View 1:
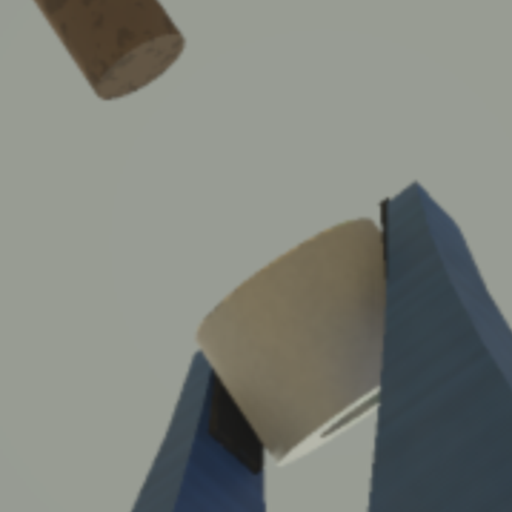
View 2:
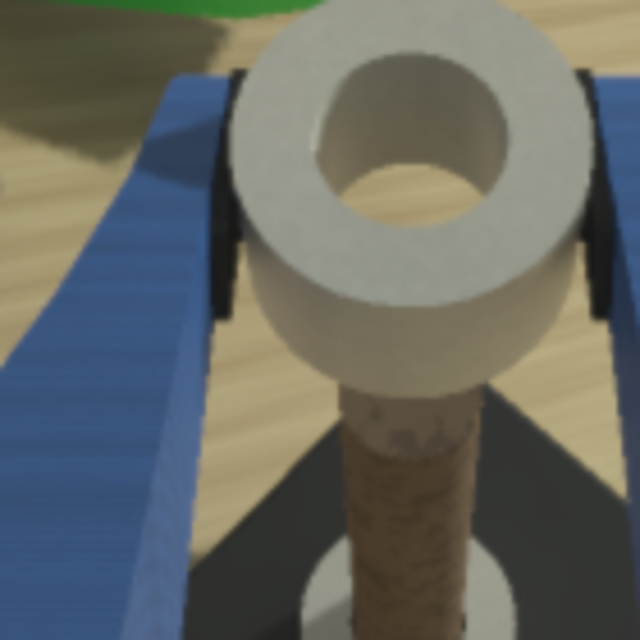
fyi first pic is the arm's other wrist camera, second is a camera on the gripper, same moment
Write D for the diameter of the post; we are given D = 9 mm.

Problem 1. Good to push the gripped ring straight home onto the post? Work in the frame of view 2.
Yes. It's lined up and straight, so slide it straight on.
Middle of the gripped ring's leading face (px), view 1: (283, 278)
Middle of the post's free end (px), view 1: (141, 67)
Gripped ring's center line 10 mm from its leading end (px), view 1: (351, 378)
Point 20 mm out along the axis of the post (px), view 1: (268, 256)
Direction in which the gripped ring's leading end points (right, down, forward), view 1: [-0.56, -0.81, 0.19]
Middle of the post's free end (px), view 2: (410, 390)
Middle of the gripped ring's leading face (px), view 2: (411, 243)
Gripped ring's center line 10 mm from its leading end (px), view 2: (411, 161)
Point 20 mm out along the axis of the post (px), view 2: (411, 259)
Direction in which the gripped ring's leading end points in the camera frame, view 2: [0.00, 0.49, 0.87]
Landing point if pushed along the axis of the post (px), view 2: (410, 392)
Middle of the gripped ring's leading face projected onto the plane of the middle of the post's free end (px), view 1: (140, 67)
